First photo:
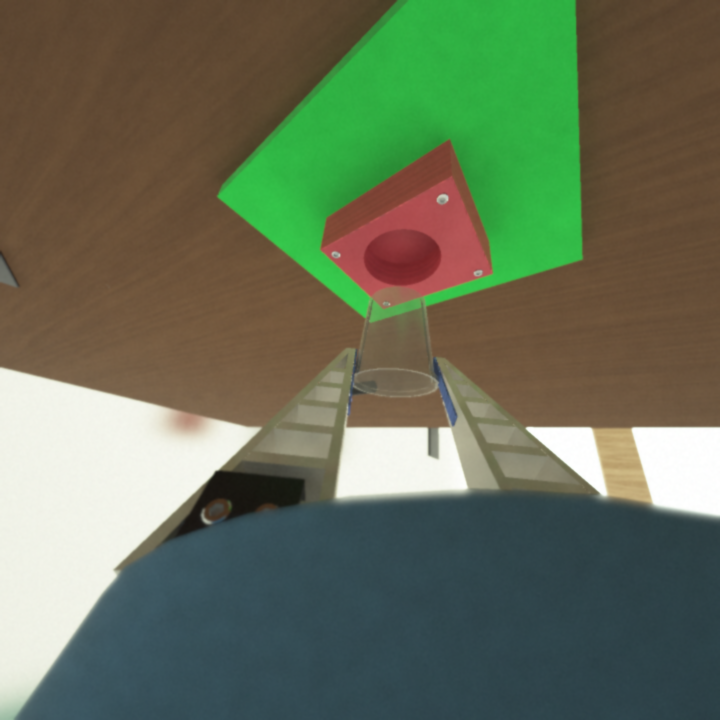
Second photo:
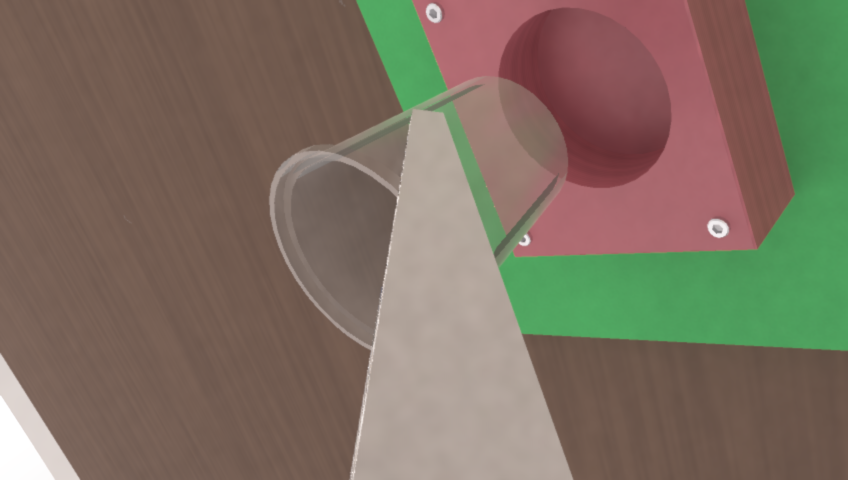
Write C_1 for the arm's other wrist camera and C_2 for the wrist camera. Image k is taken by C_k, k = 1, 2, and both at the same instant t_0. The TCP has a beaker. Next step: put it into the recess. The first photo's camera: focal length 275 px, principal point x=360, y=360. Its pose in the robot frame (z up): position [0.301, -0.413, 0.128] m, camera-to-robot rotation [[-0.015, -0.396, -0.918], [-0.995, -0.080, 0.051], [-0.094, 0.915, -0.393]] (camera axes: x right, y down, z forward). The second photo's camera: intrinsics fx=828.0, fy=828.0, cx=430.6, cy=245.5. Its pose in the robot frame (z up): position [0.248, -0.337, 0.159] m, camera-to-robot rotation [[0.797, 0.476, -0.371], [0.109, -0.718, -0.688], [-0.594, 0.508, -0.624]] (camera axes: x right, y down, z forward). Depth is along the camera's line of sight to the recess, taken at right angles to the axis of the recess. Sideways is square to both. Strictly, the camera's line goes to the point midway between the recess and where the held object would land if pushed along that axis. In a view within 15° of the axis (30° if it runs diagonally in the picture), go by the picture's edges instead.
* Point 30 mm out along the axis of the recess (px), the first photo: x=399, y=314
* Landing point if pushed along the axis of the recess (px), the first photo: x=398, y=264

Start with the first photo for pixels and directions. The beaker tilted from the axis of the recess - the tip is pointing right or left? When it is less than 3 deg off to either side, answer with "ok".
ok

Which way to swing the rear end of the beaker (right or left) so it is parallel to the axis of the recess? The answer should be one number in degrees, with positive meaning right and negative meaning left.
0
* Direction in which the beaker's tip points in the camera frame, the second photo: [0.60, -0.51, 0.62]
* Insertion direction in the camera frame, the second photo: [0.59, -0.51, 0.62]
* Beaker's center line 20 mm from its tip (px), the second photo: x=434, y=200
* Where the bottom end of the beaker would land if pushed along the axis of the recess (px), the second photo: x=569, y=92
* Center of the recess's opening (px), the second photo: x=579, y=102
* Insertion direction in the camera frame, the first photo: [0.09, -0.91, 0.39]
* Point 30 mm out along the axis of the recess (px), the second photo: x=492, y=174
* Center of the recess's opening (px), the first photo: x=401, y=260

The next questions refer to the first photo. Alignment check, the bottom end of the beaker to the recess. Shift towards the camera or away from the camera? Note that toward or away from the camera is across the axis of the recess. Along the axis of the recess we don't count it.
Towards
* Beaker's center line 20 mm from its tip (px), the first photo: x=395, y=343
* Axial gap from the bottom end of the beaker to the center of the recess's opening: 2.33 cm
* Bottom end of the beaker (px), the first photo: x=396, y=304
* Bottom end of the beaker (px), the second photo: x=503, y=145

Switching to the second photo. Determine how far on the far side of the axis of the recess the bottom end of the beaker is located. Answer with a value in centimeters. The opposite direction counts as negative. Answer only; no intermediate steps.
0.03
